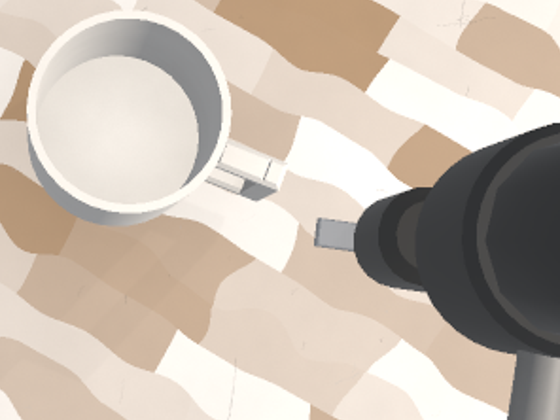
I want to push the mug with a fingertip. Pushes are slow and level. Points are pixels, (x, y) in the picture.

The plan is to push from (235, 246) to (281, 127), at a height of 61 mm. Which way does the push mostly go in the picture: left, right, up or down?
up

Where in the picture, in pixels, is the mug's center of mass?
(134, 132)

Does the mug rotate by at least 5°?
Yes.
